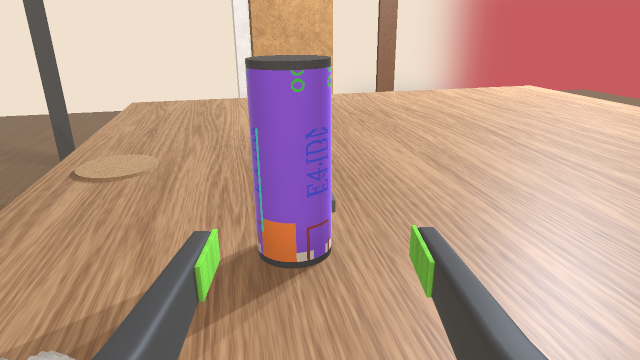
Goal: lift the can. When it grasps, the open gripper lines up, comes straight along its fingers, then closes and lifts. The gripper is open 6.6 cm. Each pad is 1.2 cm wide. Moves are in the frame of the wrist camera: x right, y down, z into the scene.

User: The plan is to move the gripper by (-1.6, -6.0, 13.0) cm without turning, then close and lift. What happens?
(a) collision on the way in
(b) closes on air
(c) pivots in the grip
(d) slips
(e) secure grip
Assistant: e

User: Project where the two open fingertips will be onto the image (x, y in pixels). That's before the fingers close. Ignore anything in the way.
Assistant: (242, 122) and (343, 121)
